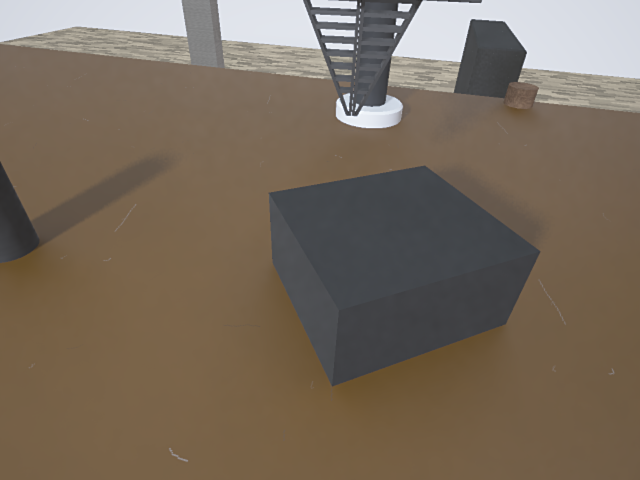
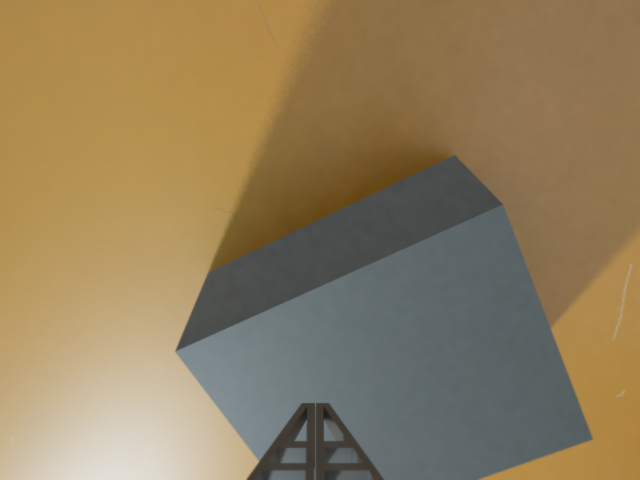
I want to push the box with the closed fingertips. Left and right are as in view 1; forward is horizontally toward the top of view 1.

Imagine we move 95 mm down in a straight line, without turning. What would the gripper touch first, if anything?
The box
